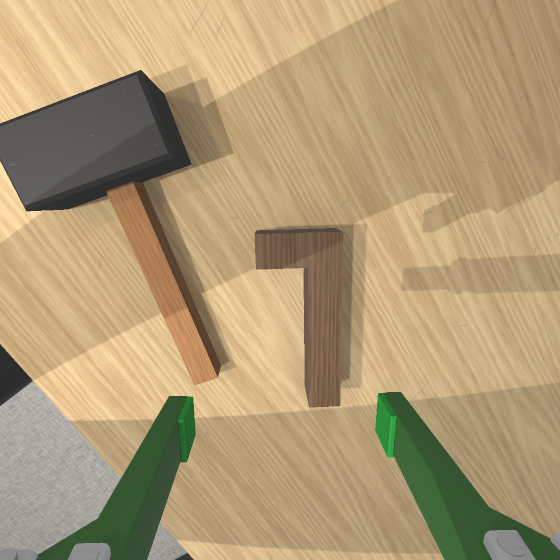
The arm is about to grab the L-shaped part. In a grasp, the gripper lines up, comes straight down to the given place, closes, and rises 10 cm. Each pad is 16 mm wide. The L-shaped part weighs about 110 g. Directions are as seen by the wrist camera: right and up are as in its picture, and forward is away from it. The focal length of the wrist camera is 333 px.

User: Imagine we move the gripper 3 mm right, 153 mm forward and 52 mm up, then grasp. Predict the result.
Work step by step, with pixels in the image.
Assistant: Open fingertips: (246, 275) and (326, 275)
Their height above the table: 21 mm
Way in: a finger hits the L-shaped part at (330, 269).
Answer: A finger hits the L-shaped part on the way in.

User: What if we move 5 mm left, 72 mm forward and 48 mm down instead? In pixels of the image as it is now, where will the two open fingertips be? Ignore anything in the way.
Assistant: (218, 446) and (331, 444)

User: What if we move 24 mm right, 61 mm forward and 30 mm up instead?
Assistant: (266, 315) and (387, 314)

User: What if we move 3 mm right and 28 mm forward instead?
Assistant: (217, 389) and (364, 387)

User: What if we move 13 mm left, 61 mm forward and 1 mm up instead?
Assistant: (200, 368) and (321, 366)
